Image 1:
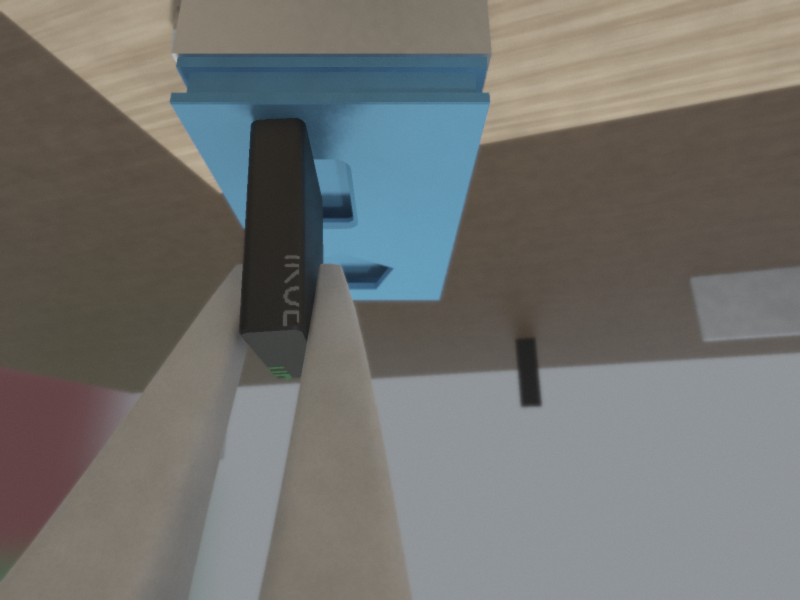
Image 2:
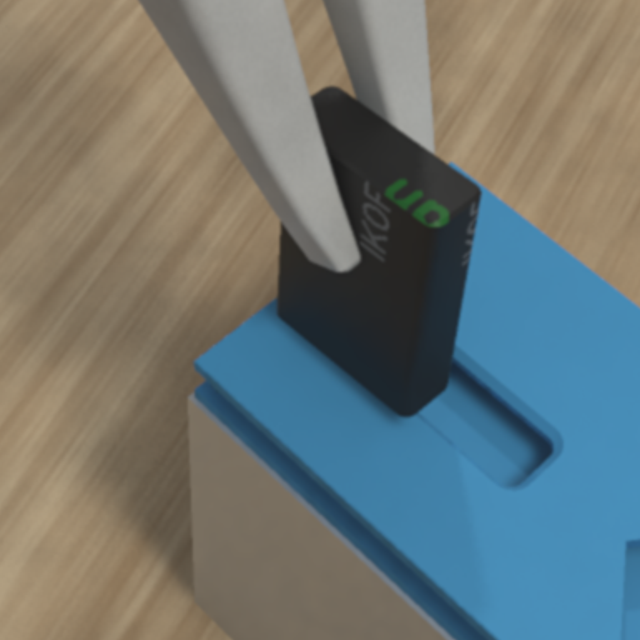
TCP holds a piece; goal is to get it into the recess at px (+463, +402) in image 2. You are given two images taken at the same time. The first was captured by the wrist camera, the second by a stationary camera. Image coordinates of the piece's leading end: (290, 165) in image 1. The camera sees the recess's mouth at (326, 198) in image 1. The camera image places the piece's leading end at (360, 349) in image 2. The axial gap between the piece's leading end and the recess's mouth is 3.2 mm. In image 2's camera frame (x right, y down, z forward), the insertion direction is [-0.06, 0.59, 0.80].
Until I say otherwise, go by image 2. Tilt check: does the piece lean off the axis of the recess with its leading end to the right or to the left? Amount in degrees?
1° right

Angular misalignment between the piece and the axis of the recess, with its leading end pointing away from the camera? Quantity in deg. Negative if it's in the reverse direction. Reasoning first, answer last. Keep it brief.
If it were straight, the piece would be seen about 33° from end-on
It's seen about 39° from end-on
Its back end leans 39 - 33 = 6° further from the camera, so its leading end points nearer to the camera
Answer: -6

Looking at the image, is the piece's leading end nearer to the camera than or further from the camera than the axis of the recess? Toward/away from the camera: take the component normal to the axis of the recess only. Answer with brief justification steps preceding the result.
Image 2: leading end at (360, 349), recess at (463, 402)
Image 1: leading end at (290, 165), recess at (326, 198)
Let g be the gap along the axis, d the offset away from image 2's camera, and s the offset to the right in image 2
s ≈ -27.2 mm
In image 2 it looks 6.8 mm out along the axis: 0.53 g + 0.85 d + 0.06 s = 6.8
In image 1 it looks -10.0 mm out along the axis: 0.86 g - 0.35 d + 0.37 s = -10.0
Solving: g = 3.3 mm, d = 7.9 mm
Answer: Further

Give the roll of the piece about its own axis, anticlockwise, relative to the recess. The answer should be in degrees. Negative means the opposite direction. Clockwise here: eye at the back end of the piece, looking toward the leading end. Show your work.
Across its leading end, its midline runs from (297, 298) to (427, 402)
Matched to the recess, that would run from (297, 298) to (427, 402)
So it's rolled about 0°
Answer: 0

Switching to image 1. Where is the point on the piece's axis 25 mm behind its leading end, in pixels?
(289, 228)

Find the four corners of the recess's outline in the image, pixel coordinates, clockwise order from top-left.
(292, 162), (344, 162), (354, 226), (312, 226)

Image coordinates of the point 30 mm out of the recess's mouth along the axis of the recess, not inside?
(323, 268)

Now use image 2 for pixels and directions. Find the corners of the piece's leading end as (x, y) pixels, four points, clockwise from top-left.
(275, 313), (318, 282), (448, 385), (406, 420)

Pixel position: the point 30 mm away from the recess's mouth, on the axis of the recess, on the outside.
(479, 334)

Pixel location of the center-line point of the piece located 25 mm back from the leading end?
(367, 282)

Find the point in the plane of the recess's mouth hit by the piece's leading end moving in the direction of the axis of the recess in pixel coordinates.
(359, 356)

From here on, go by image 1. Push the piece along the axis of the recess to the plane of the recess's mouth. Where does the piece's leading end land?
(291, 157)
